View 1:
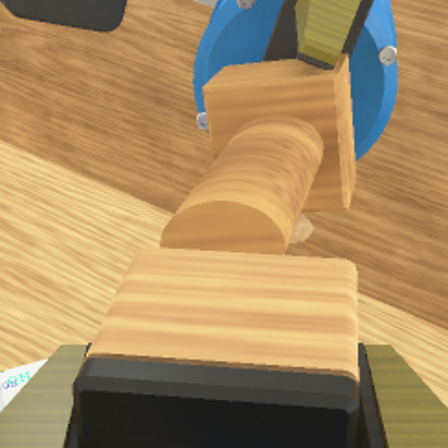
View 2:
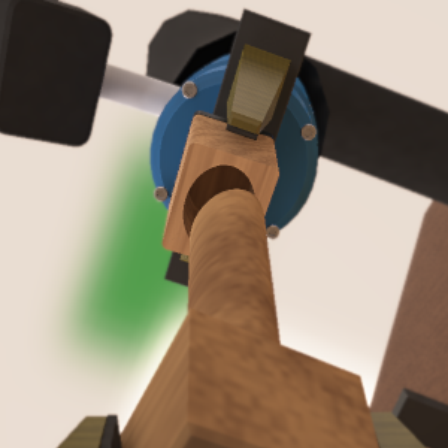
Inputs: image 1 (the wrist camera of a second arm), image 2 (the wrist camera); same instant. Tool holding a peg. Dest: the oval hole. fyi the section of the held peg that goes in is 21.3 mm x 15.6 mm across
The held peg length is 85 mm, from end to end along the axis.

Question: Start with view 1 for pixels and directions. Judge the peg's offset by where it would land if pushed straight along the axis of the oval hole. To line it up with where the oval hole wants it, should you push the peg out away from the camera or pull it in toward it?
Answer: Pull in
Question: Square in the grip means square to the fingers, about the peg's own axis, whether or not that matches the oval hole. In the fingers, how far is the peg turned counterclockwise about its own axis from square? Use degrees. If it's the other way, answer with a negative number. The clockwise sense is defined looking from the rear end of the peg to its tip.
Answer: -27.7
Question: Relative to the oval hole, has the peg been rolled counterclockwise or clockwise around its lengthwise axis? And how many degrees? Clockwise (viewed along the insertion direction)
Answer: Clockwise, 9.1°
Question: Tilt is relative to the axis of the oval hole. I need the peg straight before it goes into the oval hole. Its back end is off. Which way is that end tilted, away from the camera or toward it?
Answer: Away from the camera.
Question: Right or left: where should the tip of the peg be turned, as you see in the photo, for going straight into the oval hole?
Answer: right
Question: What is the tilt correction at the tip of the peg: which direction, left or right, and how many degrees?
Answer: Right, 5.6°
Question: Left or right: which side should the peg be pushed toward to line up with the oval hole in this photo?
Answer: right
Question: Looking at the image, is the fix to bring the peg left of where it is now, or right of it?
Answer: The fix is to bring it right.
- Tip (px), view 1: [221, 246]
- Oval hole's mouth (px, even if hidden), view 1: [241, 332]
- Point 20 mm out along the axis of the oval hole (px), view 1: [254, 268]
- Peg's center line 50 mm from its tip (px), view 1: [269, 161]
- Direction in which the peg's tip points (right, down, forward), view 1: [-0.20, 0.49, -0.85]
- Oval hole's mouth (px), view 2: [218, 210]
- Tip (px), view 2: [226, 231]
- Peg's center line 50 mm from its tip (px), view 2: [233, 370]
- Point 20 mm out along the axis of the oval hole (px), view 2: [217, 241]
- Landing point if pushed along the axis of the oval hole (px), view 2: [227, 188]
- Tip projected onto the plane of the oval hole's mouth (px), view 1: [197, 331]
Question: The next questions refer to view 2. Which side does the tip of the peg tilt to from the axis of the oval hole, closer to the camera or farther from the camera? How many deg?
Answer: Closer, 5.7°
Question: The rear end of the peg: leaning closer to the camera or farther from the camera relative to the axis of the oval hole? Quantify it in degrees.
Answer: Farther, 5.7°
